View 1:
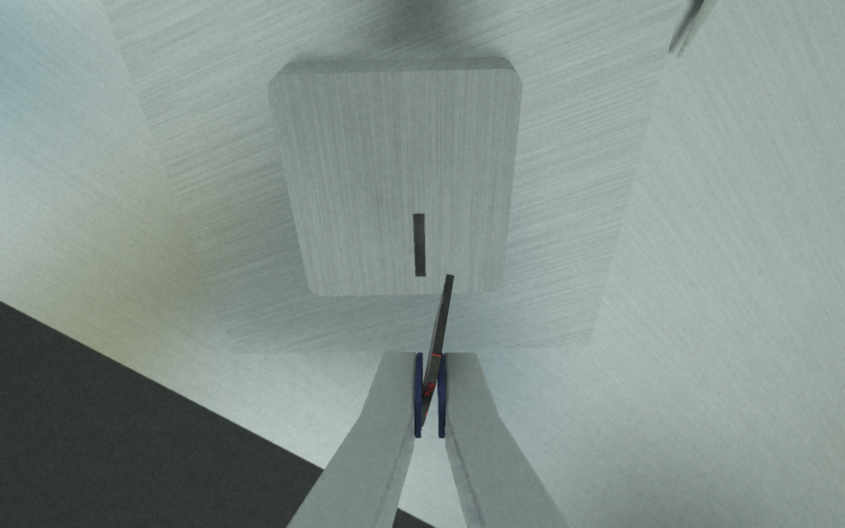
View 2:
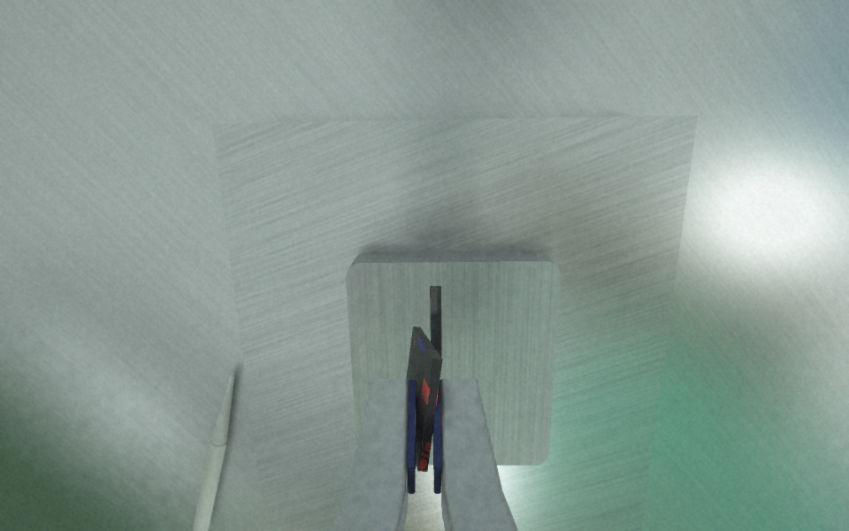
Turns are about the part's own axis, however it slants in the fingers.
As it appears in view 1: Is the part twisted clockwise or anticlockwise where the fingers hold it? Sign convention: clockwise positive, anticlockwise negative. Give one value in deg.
7.5

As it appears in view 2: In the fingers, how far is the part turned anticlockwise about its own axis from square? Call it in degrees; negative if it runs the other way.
-7.5

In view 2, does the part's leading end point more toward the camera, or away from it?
Away
